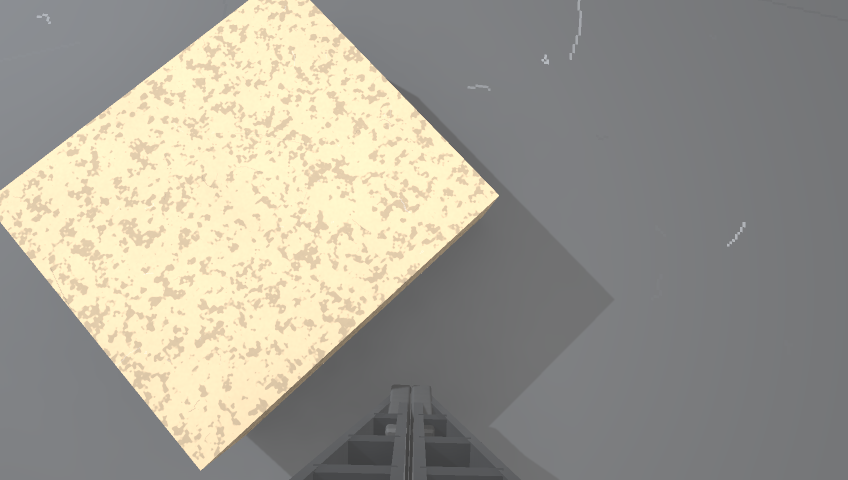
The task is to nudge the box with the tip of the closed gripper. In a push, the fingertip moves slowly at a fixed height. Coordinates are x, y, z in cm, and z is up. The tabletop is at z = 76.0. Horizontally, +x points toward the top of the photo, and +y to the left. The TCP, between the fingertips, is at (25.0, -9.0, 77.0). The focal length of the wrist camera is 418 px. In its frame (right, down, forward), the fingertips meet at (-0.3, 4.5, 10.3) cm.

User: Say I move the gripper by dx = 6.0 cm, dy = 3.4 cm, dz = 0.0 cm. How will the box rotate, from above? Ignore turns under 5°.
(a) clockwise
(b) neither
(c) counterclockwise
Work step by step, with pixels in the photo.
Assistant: The push goes from (410, 422) to (283, 184).
In the photo, it goes mostly up.
The center of mass is at (264, 210).
The push's line passes right of the center of mass.
Pushing up, right of the center of mass, turns it counterclockwise.
Answer: c
